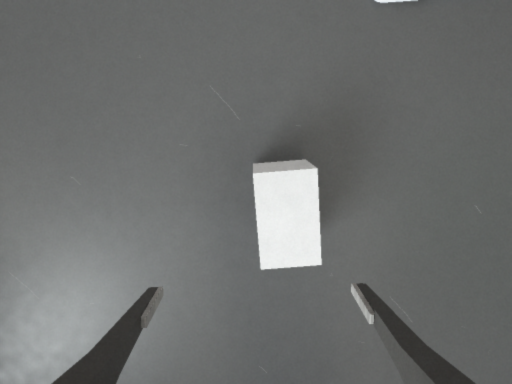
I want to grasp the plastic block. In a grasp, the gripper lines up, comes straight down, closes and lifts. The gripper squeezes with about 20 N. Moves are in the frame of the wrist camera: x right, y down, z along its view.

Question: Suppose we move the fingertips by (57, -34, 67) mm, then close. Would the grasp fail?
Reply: Yes

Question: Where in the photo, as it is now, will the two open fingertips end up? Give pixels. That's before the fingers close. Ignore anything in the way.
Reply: (279, 208) and (409, 206)
